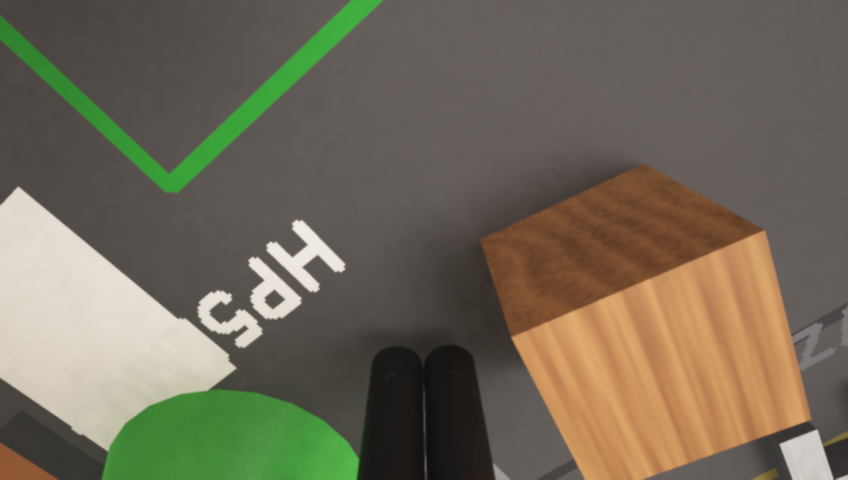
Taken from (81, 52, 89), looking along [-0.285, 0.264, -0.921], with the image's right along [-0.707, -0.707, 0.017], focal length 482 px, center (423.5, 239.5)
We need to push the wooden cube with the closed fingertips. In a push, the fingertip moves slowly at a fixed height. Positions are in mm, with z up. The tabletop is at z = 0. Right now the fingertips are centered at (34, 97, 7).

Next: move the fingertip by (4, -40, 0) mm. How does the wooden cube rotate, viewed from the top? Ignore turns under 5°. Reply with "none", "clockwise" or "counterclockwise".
clockwise

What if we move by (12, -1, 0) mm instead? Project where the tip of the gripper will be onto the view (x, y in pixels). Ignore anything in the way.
(382, 340)
